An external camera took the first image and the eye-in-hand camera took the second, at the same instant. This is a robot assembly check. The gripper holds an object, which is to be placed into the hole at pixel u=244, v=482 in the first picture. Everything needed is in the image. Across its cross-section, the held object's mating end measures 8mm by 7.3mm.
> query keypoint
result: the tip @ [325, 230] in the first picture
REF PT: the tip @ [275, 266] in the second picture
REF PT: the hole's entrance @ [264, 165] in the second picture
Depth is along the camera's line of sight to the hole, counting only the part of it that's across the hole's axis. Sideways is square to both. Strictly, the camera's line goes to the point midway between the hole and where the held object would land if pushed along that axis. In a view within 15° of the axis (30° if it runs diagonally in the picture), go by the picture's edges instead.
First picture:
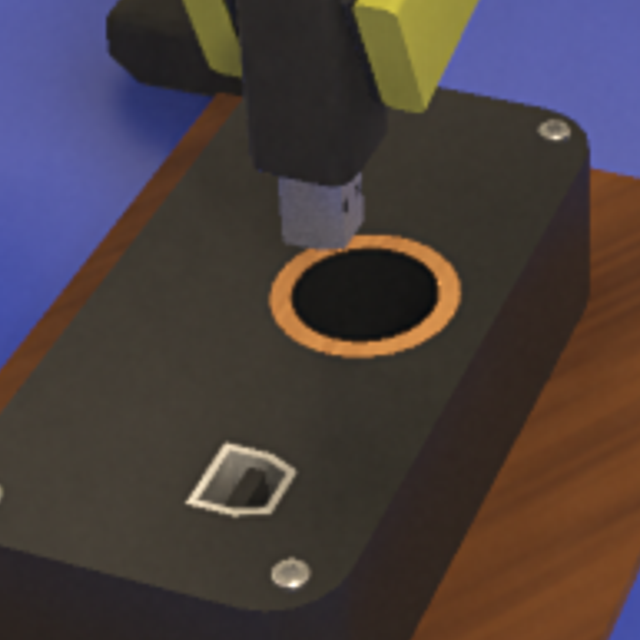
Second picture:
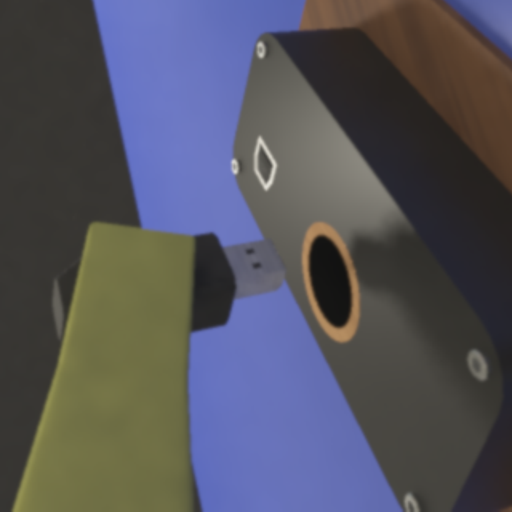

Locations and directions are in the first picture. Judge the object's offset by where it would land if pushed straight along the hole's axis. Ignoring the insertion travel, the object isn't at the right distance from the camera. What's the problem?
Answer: It's too far from the camera.

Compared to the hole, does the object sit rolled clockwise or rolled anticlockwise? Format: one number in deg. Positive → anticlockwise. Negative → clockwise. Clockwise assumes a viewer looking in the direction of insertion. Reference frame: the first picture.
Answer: 0

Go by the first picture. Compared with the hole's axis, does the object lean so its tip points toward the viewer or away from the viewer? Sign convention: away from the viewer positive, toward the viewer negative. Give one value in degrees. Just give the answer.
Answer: 0
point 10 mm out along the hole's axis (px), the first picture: [238, 414]
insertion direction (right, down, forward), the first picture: [0.01, 0.83, 0.55]
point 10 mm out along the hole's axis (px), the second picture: [226, 170]
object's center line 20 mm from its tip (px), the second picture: [182, 284]
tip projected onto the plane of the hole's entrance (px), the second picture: [325, 257]
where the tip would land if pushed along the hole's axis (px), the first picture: [331, 305]

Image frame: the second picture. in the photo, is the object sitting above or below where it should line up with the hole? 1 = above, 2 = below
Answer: 2

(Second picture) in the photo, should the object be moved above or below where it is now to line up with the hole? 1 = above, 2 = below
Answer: 1
